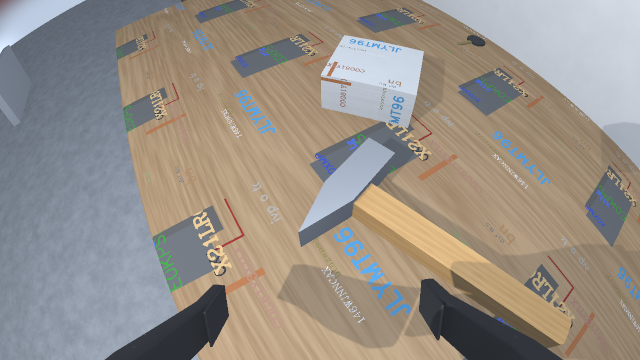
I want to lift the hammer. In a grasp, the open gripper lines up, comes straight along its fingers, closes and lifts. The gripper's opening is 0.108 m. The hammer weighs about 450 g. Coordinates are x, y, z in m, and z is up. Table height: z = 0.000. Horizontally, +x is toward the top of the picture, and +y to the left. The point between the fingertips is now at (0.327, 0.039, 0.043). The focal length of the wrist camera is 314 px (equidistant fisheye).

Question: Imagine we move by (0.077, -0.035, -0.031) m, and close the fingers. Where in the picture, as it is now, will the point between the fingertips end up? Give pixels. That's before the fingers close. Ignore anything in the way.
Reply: (370, 207)

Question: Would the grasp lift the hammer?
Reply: No

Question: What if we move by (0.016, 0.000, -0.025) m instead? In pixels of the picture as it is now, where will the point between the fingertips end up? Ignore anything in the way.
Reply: (323, 285)

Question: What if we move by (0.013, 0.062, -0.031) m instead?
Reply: (230, 290)
